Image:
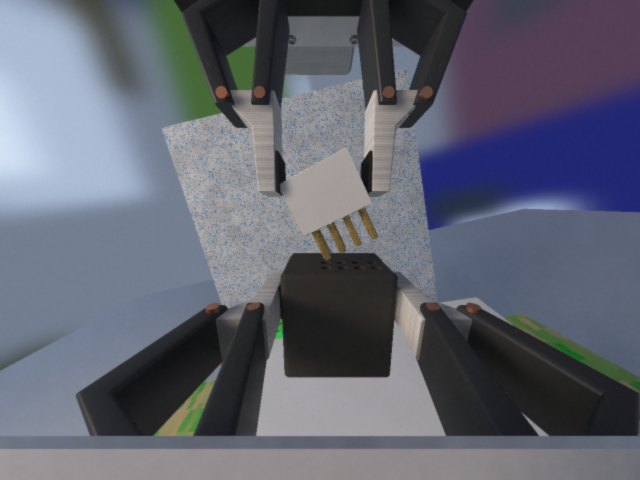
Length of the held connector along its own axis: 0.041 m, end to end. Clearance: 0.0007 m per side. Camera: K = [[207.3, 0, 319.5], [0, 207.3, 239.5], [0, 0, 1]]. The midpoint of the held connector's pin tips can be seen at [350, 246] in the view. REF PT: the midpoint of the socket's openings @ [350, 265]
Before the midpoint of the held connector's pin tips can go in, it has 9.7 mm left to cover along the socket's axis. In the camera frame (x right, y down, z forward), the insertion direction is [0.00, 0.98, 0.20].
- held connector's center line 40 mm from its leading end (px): [313, 170]
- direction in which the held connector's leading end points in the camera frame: [0.45, 0.88, 0.15]
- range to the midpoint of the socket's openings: 10.6 cm
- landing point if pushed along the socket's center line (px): [350, 265]
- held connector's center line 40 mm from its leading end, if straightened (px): [353, 159]
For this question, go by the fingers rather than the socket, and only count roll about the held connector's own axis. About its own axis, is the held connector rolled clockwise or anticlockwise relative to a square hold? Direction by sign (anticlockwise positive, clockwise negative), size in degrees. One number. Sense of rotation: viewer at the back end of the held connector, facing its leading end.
-6
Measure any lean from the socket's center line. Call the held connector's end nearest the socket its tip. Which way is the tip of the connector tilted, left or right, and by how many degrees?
Right, 26 degrees
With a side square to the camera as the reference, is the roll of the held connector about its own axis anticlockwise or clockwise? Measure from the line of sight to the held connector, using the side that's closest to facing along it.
clockwise
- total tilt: 27°
